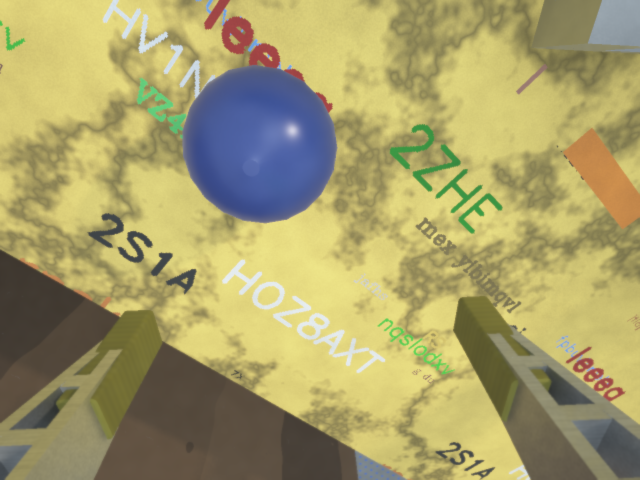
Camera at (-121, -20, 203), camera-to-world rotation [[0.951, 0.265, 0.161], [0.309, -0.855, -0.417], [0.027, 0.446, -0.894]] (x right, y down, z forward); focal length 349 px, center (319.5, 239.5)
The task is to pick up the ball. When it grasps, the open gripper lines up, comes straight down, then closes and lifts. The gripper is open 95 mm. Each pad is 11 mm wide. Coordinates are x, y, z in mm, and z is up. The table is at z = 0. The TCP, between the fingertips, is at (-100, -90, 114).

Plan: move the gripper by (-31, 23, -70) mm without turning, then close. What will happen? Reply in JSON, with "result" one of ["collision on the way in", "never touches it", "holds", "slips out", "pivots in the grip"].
{"result": "holds"}

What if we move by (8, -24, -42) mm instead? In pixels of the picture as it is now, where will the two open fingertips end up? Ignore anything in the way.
(205, 307) and (411, 298)

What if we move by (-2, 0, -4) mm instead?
(155, 317) and (444, 305)

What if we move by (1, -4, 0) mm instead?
(161, 336) and (453, 324)

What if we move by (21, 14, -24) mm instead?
(247, 267) and (499, 257)
